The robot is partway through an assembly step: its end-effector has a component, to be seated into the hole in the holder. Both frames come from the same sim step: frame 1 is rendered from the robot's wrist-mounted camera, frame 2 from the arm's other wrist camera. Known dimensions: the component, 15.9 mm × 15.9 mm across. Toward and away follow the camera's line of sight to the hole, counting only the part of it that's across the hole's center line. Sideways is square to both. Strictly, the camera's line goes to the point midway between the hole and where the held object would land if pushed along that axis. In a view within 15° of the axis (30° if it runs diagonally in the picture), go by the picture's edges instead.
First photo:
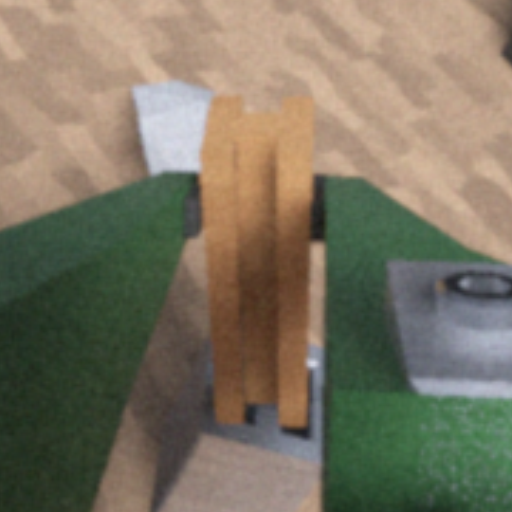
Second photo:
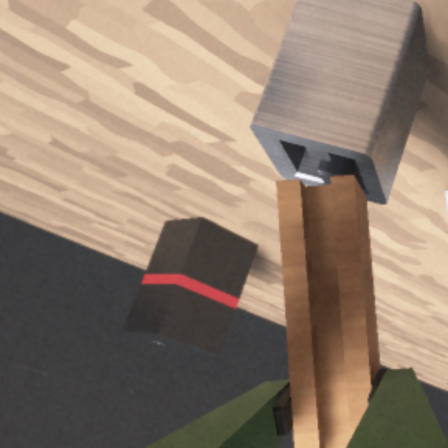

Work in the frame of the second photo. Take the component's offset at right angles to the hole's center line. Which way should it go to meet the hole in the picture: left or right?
Left
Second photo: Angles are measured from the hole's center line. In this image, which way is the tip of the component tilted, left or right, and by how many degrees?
Left, 21 degrees
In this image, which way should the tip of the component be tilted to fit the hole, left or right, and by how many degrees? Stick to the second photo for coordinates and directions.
Right, 21 degrees
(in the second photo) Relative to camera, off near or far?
Near
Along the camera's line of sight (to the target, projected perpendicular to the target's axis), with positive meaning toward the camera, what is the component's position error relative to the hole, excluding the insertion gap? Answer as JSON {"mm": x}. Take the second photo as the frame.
{"mm": 7.0}
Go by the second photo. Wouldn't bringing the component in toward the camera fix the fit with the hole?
No
